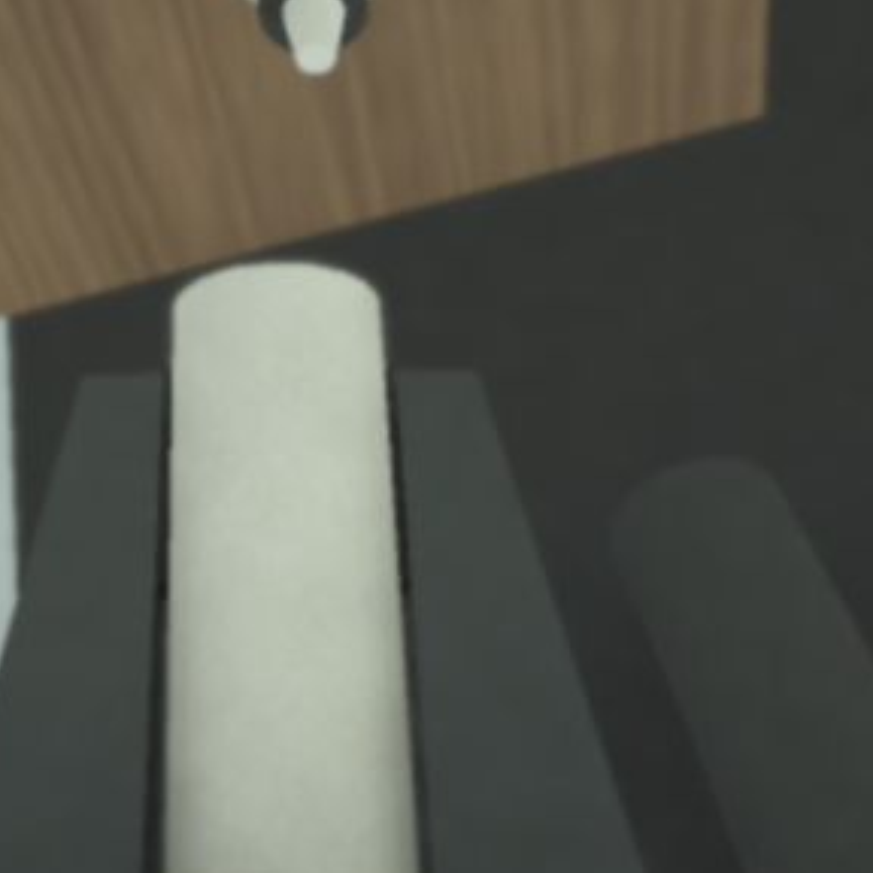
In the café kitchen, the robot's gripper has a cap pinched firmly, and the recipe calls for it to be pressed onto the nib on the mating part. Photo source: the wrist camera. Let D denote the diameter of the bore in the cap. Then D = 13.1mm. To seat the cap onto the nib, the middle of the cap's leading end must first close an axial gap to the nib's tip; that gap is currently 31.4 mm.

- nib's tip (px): (316, 58)
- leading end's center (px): (276, 305)
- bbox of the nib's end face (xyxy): [296, 43, 335, 73]
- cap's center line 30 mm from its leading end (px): (287, 708)
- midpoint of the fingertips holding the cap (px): (279, 377)
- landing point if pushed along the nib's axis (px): (272, 58)
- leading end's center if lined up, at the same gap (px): (329, 305)
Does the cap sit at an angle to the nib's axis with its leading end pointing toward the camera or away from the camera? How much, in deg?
toward, 17 degrees
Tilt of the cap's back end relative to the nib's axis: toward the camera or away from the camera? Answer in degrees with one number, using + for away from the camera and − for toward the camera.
17
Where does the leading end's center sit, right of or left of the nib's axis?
left
